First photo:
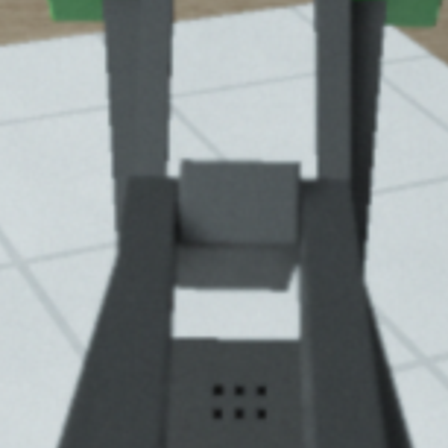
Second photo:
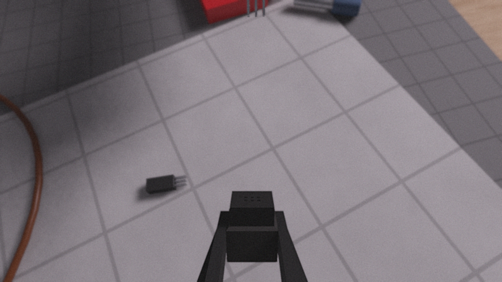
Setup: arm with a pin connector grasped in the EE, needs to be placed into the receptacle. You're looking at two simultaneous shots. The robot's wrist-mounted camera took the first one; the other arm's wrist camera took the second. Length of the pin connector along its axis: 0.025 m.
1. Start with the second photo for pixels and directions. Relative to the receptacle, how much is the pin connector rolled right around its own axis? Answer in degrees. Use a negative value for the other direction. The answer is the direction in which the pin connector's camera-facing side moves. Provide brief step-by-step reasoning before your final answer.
Across its tip, its midline runs from (247, 16) to (264, 15)
Matched to the receptacle, that would run from (247, 16) to (264, 15)
So it's rolled about 0°
Answer: 0
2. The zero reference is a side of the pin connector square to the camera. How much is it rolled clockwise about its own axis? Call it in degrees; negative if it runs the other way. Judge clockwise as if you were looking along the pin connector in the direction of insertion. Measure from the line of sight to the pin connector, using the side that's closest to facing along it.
-1
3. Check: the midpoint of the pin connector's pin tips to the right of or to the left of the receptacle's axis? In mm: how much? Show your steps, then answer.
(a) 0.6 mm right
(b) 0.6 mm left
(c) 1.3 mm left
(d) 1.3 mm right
Tip at (256, 16), receptacle at (252, 198)
Gap along the axis ≈ 67.6 mm
Pushed straight in, it lands at (255, 200)
Its miss has a component of 3.3 px right
Scale that way ≈ 2.51 px/mm
Offset = 3.3 / 2.51 = 1.3 mm
Answer: d
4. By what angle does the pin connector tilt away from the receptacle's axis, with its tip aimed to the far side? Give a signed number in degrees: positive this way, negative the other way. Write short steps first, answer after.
If it were straight, the pin connector would be seen about 98° from end-on
It's seen about 99° from end-on
Its rear end leans 99 - 98 = 1° to the far side, so its tip points to the near side
Answer: -1
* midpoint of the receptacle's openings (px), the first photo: (240, 402)
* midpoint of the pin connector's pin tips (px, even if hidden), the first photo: (231, 269)
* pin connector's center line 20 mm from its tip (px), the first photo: (238, 216)
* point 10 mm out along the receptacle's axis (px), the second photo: (252, 175)
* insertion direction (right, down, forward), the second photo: [0.00, 0.96, 0.27]
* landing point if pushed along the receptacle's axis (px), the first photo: (229, 391)
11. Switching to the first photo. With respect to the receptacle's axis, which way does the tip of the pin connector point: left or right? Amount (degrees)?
left, 1 deg
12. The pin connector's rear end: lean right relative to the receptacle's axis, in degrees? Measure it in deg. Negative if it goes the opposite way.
1
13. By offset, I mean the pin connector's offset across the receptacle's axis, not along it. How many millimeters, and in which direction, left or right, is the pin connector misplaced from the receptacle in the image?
1.3 mm, left
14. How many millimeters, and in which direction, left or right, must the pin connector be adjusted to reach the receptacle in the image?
1.3 mm, right
